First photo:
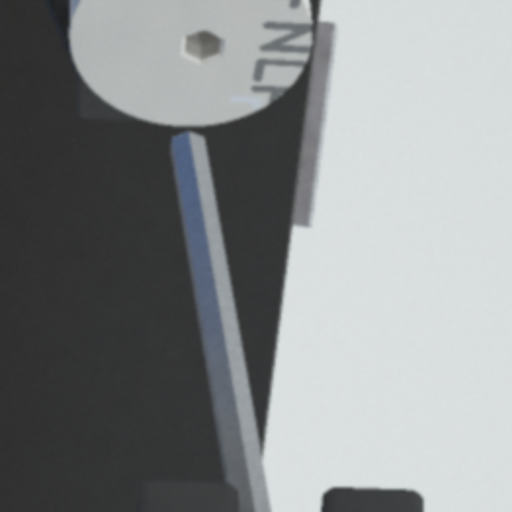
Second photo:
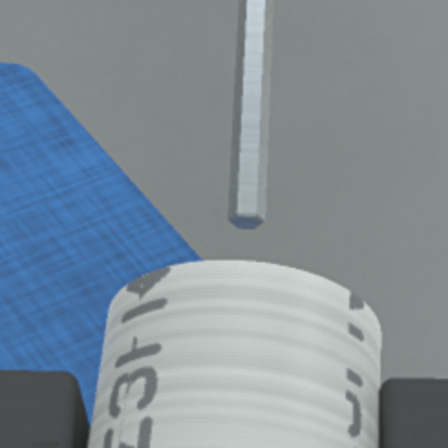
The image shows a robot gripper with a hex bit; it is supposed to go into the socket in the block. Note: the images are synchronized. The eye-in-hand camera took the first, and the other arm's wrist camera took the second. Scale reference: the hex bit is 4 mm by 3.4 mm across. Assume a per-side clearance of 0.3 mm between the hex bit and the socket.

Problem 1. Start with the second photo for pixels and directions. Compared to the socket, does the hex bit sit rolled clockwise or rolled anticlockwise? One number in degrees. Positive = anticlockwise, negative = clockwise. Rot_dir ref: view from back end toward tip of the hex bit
0
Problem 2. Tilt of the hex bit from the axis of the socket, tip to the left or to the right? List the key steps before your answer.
Tip at [246, 222]
20 mm back along its center line: [253, 62]
If it were straight, that would be at [259, 75]
The difference has a component of 7.2 px to the left
At about 8.91 px/mm, that's 7.2 / 8.91 = 0.8 mm
Its back end leans asin(0.8 / 20) = 2° that way, so its tip points to the right
Final answer: right
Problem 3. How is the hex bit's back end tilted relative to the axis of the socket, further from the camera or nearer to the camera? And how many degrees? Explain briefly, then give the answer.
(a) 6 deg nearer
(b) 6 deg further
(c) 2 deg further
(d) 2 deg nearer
Tip at [246, 222]
20 mm back along its center line: [253, 62]
If it were straight, that would be at [259, 75]
The difference has a component of 13.2 px nearer to the camera
At about 6.02 px/mm, that's 13.2 / 6.02 = 2.2 mm
Its back end leans asin(2.2 / 20) = 6° that way, so its tip points further from the camera
Final answer: a
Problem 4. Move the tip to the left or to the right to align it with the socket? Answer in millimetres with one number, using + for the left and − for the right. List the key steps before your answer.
Tip at [246, 222], socket at [239, 324]
Gap along the axis ≈ 13.4 mm
Pushed straight in, it lands at [236, 335]
Its miss has a component of 2.0 px to the left
Scale that way ≈ 10.14 px/mm
Offset = 2.0 / 10.14 = 0.2 mm
Final answer: -0.2
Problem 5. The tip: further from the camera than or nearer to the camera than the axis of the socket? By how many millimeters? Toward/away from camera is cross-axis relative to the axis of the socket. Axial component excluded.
further, 2.2 mm
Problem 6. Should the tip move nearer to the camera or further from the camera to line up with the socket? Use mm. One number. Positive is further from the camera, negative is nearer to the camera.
-2.2
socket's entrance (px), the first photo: [202, 47]
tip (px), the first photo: [186, 141]
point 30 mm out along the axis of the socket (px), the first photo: [214, 269]
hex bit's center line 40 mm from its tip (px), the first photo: [246, 486]
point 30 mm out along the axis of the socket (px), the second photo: [260, 86]
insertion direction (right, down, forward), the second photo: [-0.10, 0.89, -0.45]
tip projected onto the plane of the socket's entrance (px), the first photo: [183, 48]
